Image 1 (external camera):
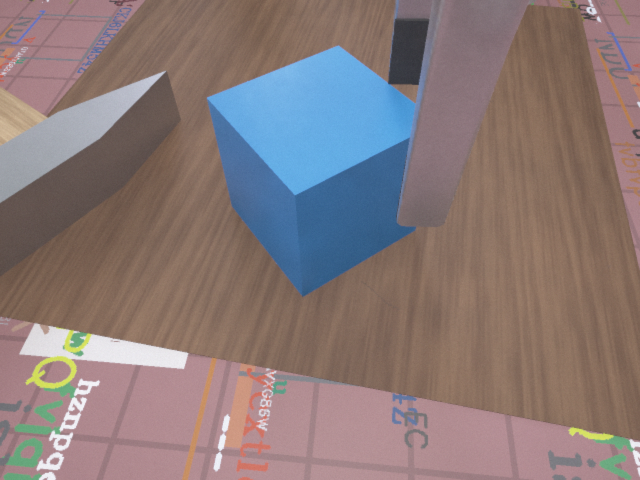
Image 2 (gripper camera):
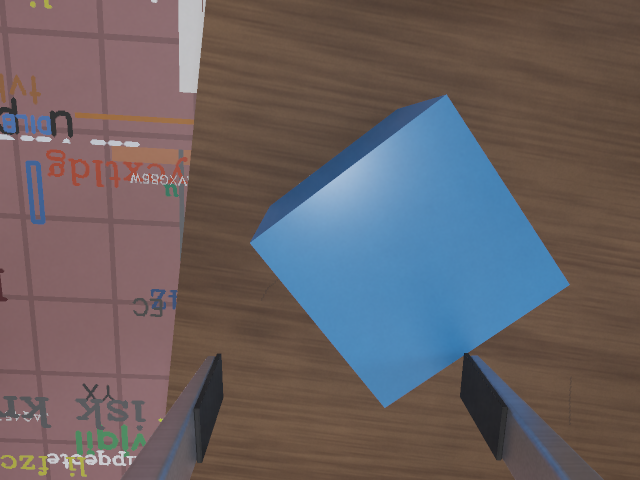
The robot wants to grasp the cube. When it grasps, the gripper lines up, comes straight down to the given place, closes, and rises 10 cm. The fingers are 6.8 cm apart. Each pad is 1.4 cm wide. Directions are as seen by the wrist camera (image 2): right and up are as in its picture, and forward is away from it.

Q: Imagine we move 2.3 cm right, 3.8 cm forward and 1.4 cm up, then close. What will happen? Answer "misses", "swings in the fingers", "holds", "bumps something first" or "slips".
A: slips
